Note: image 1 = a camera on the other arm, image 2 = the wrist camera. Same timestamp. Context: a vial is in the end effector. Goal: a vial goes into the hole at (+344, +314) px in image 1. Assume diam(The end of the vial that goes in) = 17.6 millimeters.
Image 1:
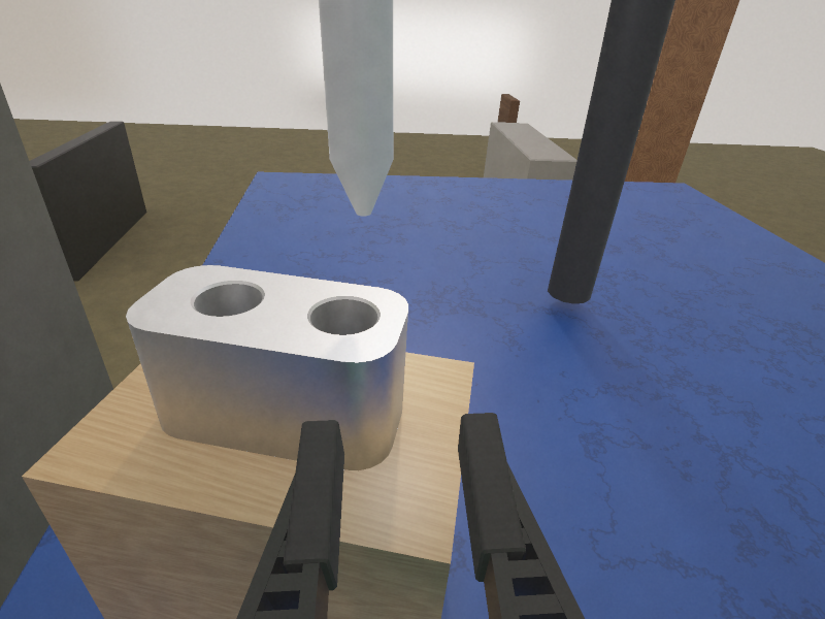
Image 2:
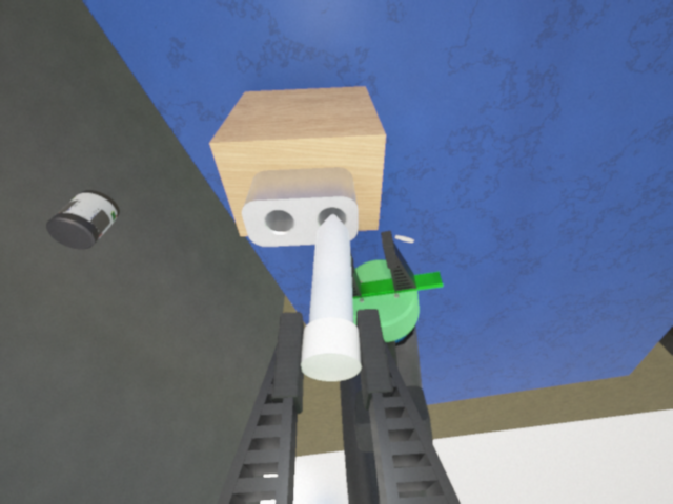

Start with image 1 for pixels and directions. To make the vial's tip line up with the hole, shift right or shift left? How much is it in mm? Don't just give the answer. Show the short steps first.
Leading end at (363, 213), hole at (344, 314)
Gap along the axis ≈ 23.7 mm
Pushed straight in, it lands at (363, 283)
Its miss has a component of 19.9 px right
Scale that way ≈ 3.31 px/mm
Offset = 19.9 / 3.31 = 6.0 mm
Answer: Left, 6.0 mm
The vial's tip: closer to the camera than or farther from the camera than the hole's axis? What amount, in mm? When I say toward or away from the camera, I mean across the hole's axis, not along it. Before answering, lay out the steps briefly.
Image 1: leading end at (363, 213), hole at (344, 314)
Image 2: leading end at (333, 217), hole at (332, 219)
Let g be the gap along the axis, d the offset away from image 1's camera, and s the offset to the right in image 1
s ≈ 6.0 mm
In image 1 it looks 29.5 mm out along the axis: 0.84 g + 0.54 d - 0.01 s = 29.5
In image 2 it looks -1.1 mm out along the axis: 0.6 g - 0.77 d - 0.23 s = -1.1
Solving: g = 23.6 mm, d = 18.0 mm
Answer: Farther, 18.0 mm
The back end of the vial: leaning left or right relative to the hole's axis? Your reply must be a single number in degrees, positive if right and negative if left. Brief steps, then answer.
Leading end at (363, 213)
50 mm back along its center line: (356, 12)
If it were straight, that would be at (363, 12)
The difference has a component of 7.2 px left
At about 4.22 px/mm, that's 7.2 / 4.22 = 1.7 mm
Its back end leans asin(1.7 / 50) = 2° that way, so its leading end points right
Answer: -2
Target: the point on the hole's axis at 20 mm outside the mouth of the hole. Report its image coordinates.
(342, 250)
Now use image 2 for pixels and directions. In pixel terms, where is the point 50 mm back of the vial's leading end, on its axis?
(332, 283)
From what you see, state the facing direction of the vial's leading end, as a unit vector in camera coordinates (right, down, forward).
[0.00, -0.67, 0.74]
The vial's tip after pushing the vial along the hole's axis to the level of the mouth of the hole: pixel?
(332, 195)
